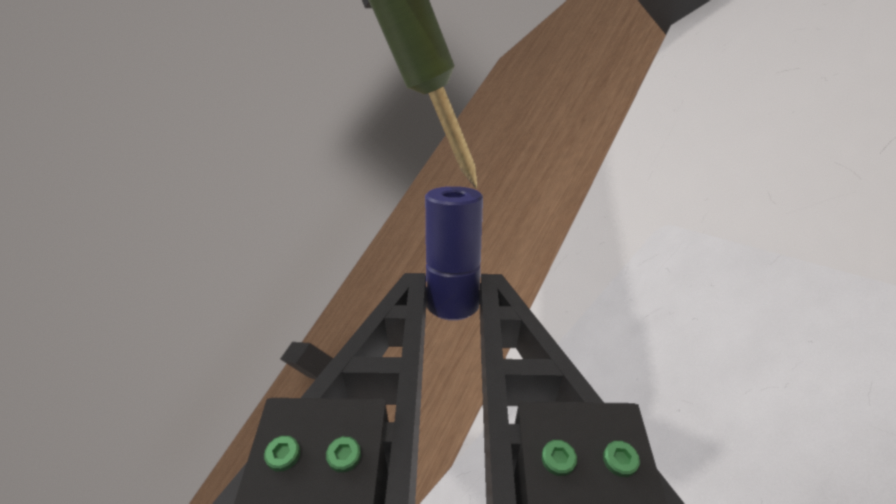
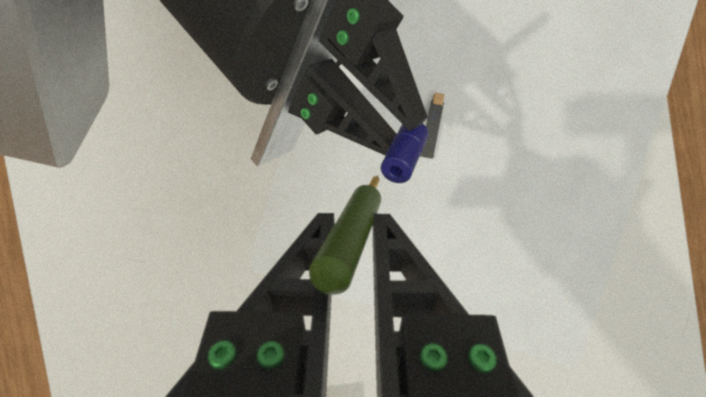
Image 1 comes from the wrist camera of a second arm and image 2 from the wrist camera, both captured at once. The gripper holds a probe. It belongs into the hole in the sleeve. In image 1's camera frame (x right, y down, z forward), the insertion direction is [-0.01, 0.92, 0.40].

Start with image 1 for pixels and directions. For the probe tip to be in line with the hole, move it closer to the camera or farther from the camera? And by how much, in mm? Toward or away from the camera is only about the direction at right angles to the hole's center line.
4 mm farther
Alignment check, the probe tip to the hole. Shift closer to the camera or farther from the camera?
farther
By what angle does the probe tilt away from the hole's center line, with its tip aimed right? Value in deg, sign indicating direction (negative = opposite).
+23
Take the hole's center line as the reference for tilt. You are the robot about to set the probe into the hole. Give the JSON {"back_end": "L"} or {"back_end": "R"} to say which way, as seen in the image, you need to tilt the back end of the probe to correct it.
{"back_end": "R"}
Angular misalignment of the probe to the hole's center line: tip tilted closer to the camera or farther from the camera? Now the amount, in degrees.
4° farther
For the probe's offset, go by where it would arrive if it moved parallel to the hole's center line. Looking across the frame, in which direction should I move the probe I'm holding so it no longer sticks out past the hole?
To the left.
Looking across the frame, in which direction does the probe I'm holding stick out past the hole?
To the right.
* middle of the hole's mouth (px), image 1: (454, 193)
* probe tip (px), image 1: (476, 187)
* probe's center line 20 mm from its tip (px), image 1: (429, 74)
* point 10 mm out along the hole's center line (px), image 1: (454, 138)
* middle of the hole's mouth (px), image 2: (395, 171)
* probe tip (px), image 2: (377, 175)
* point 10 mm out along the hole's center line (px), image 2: (386, 191)
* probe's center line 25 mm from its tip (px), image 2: (363, 206)
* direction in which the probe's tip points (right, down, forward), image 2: [0.21, -0.37, 0.91]
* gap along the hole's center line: 2 mm
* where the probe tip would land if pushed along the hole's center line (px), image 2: (379, 171)
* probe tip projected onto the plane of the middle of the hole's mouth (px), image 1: (475, 200)
